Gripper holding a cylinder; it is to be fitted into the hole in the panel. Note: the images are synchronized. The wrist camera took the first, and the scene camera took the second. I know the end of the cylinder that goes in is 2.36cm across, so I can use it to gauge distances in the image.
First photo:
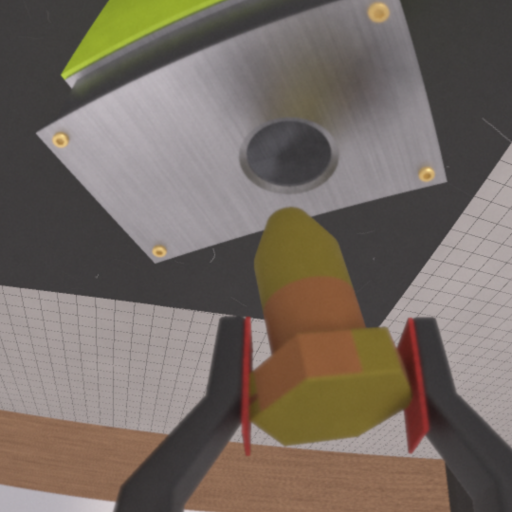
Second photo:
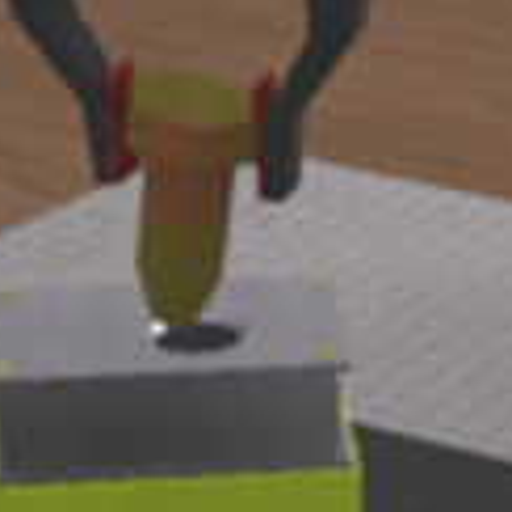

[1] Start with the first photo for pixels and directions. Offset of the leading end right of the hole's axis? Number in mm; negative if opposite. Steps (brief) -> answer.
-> Leading end at [287, 222], hole at [289, 158]
Gap along the axis ≈ 10.6 mm
Pushed straight in, it lands at [287, 197]
Its miss has a component of 2.8 px left
Scale that way ≈ 3.47 px/mm
Offset = 2.8 / 3.47 = 0.8 mm
Final answer: -0.8
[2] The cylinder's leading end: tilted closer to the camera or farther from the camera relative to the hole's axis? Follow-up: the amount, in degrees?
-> 0°
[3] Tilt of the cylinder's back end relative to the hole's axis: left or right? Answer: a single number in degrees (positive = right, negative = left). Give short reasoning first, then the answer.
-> Leading end at [287, 222]
50 mm back along its center line: [327, 374]
If it were straight, that would be at [290, 378]
The difference has a component of 37.4 px right
At about 4.31 px/mm, that's 37.4 / 4.31 = 8.7 mm
Its back end leans asin(8.7 / 50) = 10° that way, so its leading end points left
Final answer: 10
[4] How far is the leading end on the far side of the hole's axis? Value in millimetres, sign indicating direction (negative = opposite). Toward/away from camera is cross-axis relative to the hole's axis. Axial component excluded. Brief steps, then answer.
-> The first photo: leading end at [287, 222], hole at [289, 158]
The second photo: leading end at [173, 318], hole at [197, 334]
Let g be the gap along the axis, d the offset away from the first photo's camera, and s the offset to the right in the first photo
s ≈ -0.8 mm
In the first photo it looks 18.5 mm out along the axis: 0.62 g + 0.78 d = 18.5
In the second photo it looks 4.3 mm out along the axis: 0.92 g - 0.36 d - 0.13 s = 4.3
Solving: g = 10.6 mm, d = 15.3 mm
Final answer: 15.3
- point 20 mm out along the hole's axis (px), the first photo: [290, 207]
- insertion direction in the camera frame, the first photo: [0.00, -0.86, 0.52]
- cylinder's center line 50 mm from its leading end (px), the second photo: [193, 137]
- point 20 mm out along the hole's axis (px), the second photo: [192, 264]
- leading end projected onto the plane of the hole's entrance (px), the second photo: [176, 355]
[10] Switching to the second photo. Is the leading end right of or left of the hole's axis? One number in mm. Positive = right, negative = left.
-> -6.1
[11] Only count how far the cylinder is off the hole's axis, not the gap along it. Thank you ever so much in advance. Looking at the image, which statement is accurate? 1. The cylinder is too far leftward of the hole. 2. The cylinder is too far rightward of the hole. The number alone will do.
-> 1
